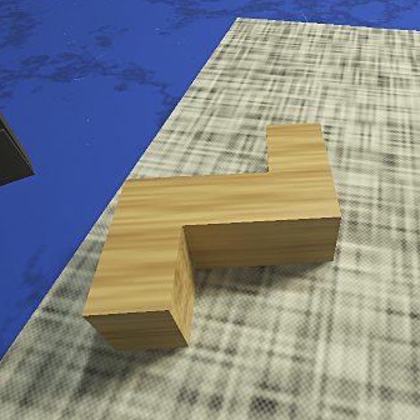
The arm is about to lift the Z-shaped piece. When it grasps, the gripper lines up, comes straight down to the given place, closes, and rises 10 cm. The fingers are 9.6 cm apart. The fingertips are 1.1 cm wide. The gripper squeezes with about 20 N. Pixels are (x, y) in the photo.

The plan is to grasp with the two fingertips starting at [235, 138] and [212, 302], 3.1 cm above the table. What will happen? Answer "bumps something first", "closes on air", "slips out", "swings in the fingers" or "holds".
holds
